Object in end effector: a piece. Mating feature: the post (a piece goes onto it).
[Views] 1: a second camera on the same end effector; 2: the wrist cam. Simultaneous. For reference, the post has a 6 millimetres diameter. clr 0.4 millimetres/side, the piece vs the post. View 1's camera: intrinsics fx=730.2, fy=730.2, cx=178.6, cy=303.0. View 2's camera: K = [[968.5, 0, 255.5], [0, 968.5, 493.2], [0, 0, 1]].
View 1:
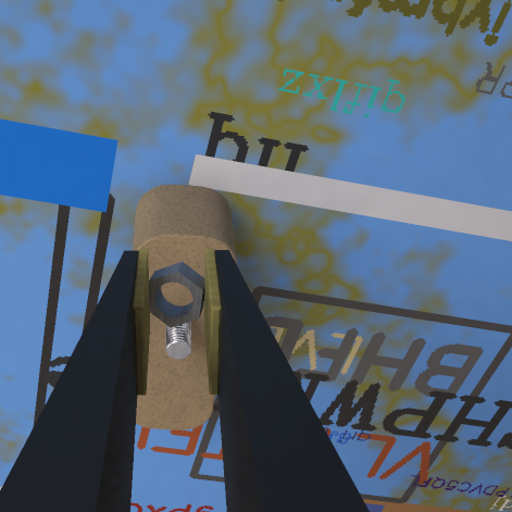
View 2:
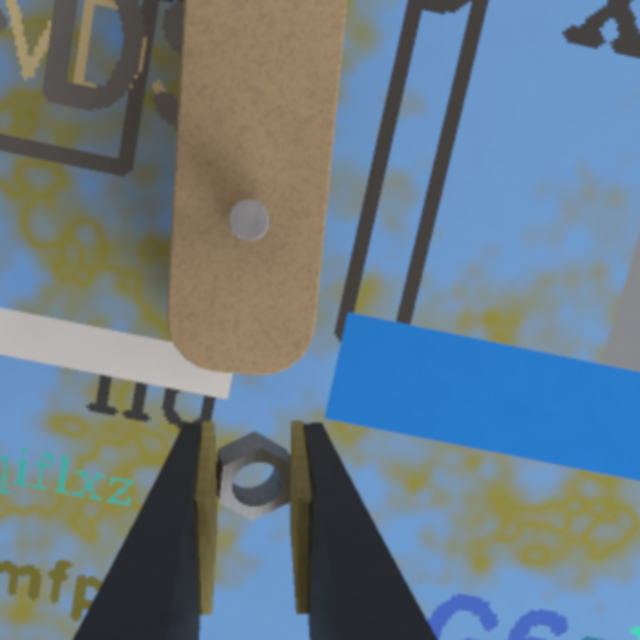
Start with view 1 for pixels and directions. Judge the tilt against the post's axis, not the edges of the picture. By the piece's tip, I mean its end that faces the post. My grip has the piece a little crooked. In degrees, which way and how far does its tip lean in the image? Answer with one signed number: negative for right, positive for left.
-11°

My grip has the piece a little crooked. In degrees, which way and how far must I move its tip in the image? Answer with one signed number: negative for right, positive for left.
11°

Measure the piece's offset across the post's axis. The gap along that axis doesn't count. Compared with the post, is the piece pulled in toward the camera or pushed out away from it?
Pulled in

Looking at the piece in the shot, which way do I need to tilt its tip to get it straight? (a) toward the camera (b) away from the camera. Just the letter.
a

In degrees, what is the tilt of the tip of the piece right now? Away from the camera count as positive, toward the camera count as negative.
+16°

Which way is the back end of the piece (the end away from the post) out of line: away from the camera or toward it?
Toward it
